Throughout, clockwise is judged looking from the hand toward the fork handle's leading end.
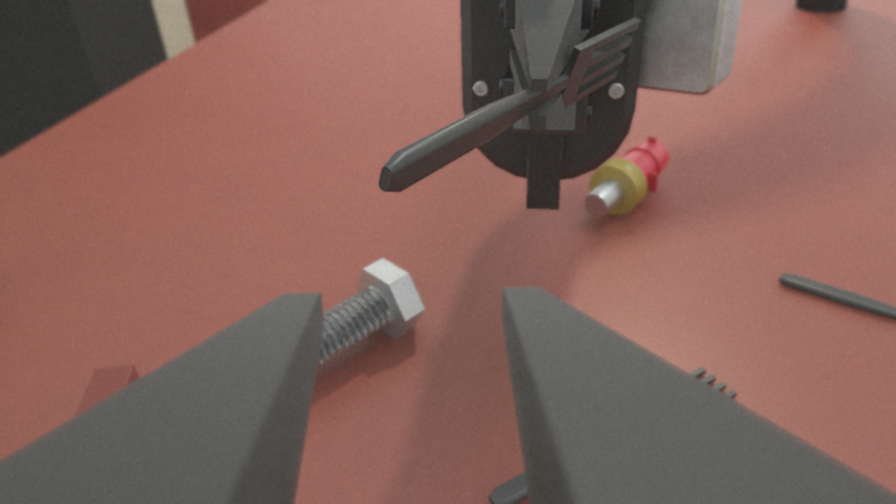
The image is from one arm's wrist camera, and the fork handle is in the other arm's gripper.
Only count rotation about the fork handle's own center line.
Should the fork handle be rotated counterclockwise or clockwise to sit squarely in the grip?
Clockwise
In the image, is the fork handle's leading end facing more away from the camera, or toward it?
Toward
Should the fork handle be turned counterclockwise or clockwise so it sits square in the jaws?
Clockwise
